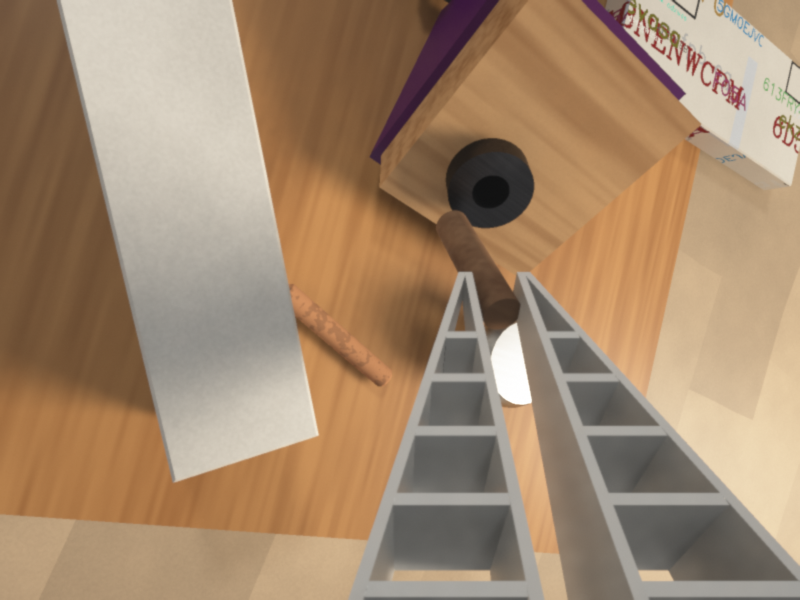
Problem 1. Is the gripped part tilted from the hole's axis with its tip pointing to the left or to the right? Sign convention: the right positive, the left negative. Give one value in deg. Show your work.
Tip at (451, 225)
30 mm back along its center line: (490, 292)
If it were straight, that would be at (461, 298)
The difference has a component of 29.1 px to the right
At about 4.41 px/mm, that's 29.1 / 4.41 = 6.6 mm
Its rear end leans asin(6.6 / 30) = 13° that way, so its tip points to the left
Answer: -13
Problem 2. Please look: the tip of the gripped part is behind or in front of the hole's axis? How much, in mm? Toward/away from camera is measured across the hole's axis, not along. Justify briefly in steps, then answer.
Tip at (451, 225), hole at (490, 192)
Gap along the axis ≈ 6.5 mm
Pushed straight in, it lands at (449, 212)
Its miss has a component of 10.4 px away from the viewer
Scale that way ≈ 3.1 px/mm
Offset = 10.4 / 3.1 = 3.4 mm
Answer: behind, 3.4 mm
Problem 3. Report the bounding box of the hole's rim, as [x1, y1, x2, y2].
[472, 175, 509, 208]
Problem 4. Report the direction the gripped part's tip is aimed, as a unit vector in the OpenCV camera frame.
[-0.22, -0.63, 0.74]
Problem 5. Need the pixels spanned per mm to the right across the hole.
3.7
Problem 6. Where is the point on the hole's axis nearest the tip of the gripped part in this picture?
(494, 205)
